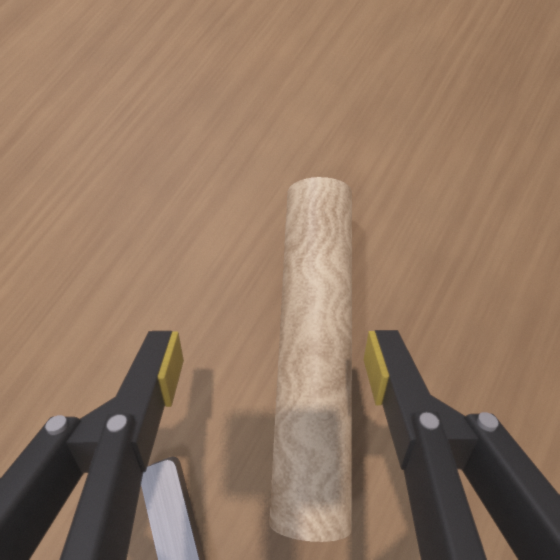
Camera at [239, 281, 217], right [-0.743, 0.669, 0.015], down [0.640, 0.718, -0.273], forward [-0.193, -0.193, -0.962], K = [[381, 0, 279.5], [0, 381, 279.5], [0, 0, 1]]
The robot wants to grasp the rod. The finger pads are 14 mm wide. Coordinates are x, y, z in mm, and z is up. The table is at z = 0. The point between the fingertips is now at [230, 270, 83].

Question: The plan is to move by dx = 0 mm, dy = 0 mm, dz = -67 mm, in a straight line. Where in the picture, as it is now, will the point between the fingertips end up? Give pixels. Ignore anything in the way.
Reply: [273, 359]

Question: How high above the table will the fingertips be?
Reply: 16 mm

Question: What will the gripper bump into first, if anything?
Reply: The rod

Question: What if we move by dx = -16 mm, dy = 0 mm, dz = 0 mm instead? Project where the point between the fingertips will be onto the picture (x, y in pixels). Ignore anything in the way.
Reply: [308, 314]

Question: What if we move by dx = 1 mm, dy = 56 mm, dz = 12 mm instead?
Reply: [399, 489]

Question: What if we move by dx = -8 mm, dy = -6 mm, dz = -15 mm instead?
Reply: [277, 324]

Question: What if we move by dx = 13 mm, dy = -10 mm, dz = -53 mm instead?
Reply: [239, 359]

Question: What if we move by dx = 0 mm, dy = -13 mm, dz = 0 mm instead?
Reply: [250, 318]

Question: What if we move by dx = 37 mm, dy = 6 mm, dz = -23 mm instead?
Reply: [213, 427]

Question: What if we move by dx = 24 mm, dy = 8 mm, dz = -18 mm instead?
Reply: [240, 410]

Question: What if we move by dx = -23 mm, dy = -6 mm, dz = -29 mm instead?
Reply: [304, 306]
